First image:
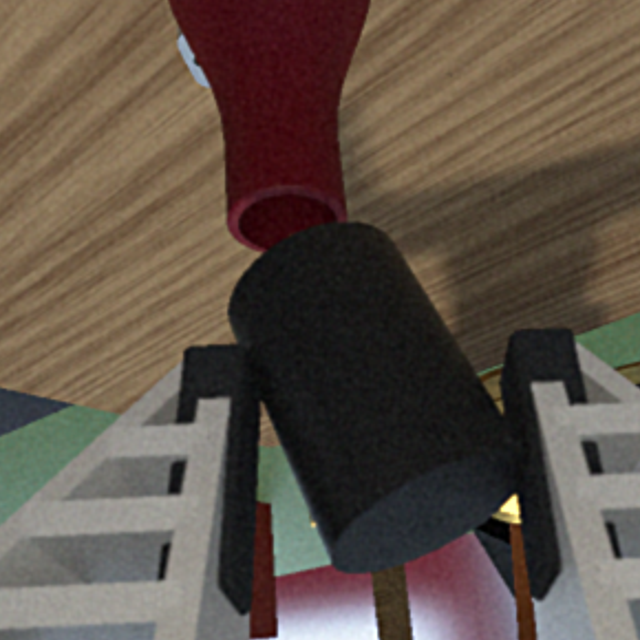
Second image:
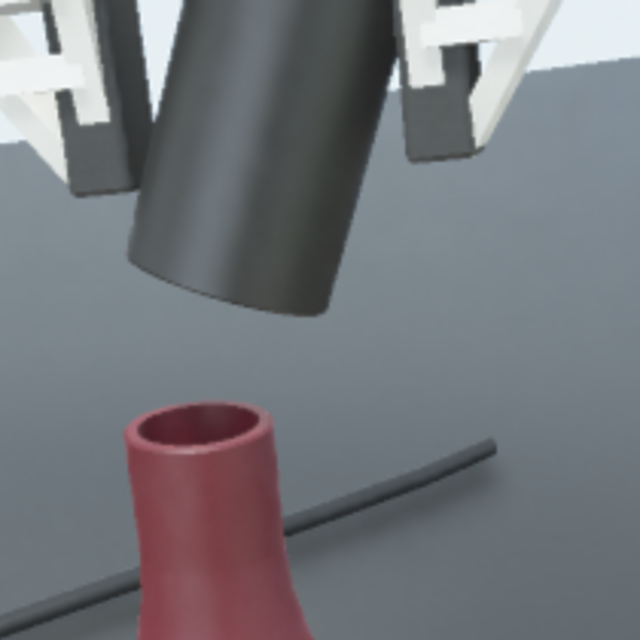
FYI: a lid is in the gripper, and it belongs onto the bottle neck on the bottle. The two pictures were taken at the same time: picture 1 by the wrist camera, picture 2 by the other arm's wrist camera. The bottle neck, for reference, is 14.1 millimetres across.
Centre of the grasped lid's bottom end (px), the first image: (315, 290)
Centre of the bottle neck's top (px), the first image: (288, 224)
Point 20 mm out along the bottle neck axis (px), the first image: (299, 382)
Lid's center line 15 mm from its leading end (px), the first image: (374, 403)
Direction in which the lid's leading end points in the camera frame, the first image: [-0.41, -0.75, 0.52]
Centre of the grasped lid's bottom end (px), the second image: (226, 283)
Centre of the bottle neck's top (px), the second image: (198, 424)
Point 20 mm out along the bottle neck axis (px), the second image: (173, 205)
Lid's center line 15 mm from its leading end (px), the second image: (268, 117)
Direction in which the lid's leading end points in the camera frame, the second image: [-0.28, 0.88, 0.38]
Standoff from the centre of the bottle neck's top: 11.8 mm
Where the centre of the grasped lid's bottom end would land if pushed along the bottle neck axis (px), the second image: (239, 407)
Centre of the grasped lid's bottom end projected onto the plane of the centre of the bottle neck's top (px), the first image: (307, 197)
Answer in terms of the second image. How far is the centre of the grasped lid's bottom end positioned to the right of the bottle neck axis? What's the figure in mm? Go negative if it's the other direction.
4.0
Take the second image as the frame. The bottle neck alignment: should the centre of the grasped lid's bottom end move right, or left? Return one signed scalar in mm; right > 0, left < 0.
-4.0
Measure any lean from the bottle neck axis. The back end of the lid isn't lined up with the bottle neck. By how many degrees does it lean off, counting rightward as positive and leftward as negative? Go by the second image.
+20°
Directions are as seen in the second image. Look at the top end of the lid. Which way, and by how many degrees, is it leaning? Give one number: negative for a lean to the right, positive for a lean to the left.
-20°
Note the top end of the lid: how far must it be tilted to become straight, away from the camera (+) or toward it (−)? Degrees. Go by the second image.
-4°
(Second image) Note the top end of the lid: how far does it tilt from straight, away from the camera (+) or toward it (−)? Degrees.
4°
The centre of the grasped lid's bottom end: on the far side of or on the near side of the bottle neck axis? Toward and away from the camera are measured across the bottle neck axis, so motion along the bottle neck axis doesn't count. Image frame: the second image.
Far side
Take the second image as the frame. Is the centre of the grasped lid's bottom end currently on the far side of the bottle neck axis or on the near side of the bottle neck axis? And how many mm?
3.8 mm to the far side
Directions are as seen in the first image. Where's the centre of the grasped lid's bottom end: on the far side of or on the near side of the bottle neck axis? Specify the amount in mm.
5.0 mm to the near side
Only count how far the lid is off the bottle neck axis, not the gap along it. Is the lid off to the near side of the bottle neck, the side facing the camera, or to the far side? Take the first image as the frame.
near
